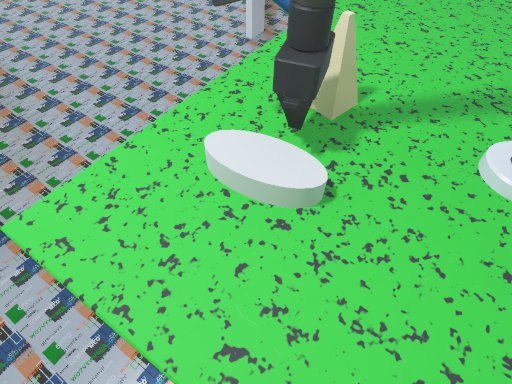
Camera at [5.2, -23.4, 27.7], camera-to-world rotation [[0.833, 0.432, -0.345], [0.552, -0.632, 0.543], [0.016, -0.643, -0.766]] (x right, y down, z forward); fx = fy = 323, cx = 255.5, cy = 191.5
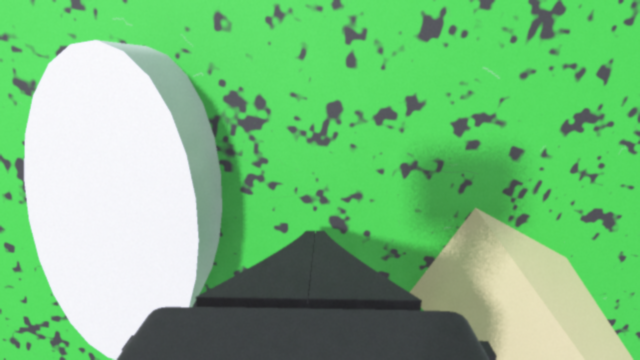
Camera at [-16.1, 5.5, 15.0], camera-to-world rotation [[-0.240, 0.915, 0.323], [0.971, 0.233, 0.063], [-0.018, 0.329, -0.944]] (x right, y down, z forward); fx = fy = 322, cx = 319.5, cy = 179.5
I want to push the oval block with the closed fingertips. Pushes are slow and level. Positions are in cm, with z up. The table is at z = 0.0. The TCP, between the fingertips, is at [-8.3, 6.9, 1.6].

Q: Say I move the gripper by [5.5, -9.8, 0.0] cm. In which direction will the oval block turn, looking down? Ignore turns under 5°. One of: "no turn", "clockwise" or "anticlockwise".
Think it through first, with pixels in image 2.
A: The push goes from [315, 244] to [103, 294].
In image 2, it goes mostly left.
The center of mass is at [136, 213].
The push's line passes below the center of mass.
Pushing left, below the center of mass, turns it clockwise.
Answer: clockwise
